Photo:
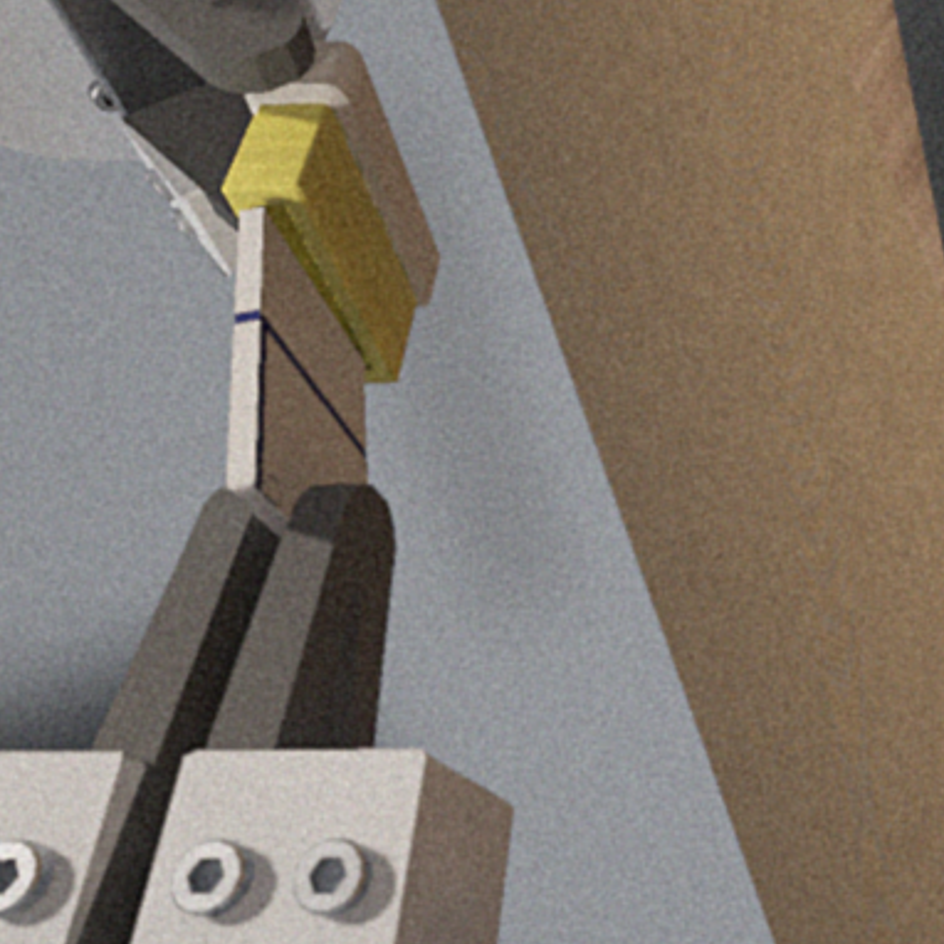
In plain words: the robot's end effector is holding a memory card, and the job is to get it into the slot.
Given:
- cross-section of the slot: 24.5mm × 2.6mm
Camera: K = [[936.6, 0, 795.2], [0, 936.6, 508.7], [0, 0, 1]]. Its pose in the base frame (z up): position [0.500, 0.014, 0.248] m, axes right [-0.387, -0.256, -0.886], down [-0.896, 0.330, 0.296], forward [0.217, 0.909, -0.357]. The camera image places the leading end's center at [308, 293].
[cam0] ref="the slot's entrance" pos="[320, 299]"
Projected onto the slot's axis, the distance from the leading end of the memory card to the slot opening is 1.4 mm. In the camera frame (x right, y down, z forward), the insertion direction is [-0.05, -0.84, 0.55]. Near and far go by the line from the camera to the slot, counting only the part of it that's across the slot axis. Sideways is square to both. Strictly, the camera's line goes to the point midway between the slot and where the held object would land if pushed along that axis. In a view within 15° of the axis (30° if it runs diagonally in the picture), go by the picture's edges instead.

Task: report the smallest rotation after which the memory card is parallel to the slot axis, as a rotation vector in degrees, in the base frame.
[-2, 12, 2]

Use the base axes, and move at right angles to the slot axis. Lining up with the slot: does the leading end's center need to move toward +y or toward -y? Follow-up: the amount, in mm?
+y, 2.1 mm

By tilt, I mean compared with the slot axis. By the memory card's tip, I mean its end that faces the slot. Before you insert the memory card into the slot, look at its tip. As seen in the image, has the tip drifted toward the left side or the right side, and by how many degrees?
The left side, 11.8 degrees

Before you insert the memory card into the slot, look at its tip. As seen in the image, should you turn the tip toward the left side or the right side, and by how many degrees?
The right side, 11.8 degrees

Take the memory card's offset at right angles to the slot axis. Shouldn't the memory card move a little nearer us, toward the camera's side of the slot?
No

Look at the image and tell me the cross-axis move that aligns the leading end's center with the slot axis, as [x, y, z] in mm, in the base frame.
[-0.7, 2.1, -0.3]

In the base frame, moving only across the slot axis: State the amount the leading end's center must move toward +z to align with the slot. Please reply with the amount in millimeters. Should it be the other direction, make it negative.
-0.3

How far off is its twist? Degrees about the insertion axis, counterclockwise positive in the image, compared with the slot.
+1.7
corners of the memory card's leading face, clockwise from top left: [240, 210], [262, 206], [363, 360], [345, 364]
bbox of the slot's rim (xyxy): [256, 208, 372, 373]
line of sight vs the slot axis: 48.6°
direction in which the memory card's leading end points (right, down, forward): [-0.24, -0.85, 0.47]
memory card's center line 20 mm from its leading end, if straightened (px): [259, 441]
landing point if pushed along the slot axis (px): [311, 284]
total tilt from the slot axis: 12.2°
